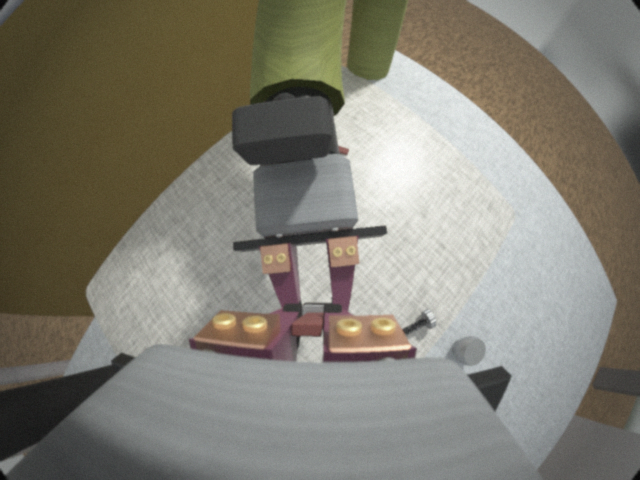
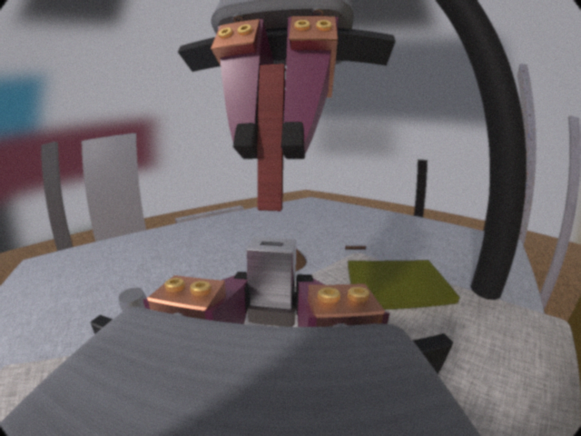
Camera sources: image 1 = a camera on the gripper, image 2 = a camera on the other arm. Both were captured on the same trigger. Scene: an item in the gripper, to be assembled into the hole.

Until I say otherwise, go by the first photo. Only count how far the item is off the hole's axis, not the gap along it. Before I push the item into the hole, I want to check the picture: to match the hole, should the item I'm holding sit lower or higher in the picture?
lower
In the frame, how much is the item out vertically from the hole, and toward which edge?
2 mm, toward the top edge
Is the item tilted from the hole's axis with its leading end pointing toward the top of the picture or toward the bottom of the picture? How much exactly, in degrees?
0°
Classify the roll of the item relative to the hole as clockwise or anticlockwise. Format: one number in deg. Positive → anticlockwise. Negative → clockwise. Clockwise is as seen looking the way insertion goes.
0
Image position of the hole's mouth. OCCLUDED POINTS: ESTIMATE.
(316, 318)
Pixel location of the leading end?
(315, 316)
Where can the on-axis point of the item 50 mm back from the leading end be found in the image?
(307, 328)
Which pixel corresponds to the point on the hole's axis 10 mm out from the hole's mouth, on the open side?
(315, 320)
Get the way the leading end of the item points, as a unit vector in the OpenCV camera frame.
[0.03, 0.23, 0.97]
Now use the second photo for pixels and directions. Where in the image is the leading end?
(270, 209)
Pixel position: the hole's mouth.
(271, 243)
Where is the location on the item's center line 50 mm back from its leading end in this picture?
(272, 78)
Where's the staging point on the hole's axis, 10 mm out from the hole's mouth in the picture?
(271, 220)
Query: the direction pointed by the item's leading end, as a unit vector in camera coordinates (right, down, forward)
[-0.02, 0.96, 0.27]
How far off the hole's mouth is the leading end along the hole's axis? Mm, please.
15 mm
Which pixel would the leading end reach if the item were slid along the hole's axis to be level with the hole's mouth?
(270, 246)
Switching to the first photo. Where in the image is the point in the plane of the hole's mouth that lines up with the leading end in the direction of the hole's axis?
(316, 314)
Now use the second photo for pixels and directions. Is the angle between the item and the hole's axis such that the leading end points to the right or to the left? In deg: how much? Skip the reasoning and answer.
0°
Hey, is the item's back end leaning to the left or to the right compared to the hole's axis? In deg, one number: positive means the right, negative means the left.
0
